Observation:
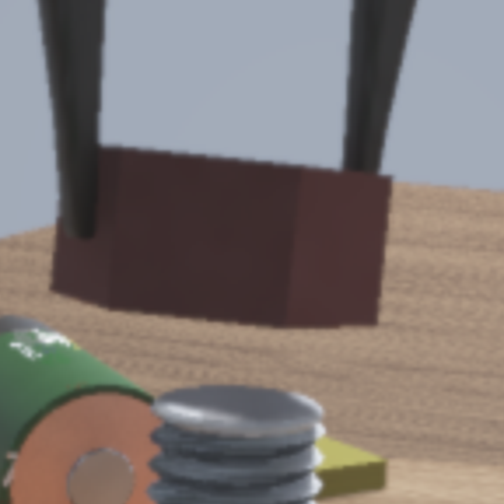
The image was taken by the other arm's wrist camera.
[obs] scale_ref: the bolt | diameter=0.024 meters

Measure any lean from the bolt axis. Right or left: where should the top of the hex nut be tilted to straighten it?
left
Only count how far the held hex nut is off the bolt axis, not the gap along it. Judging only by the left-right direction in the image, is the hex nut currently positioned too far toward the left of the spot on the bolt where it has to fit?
Yes
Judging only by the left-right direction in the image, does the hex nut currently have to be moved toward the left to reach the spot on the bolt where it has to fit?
No
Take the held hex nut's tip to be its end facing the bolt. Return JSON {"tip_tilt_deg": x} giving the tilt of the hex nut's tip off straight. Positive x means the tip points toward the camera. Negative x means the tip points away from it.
{"tip_tilt_deg": 6}
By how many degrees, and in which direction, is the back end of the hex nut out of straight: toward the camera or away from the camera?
6°, away from the camera
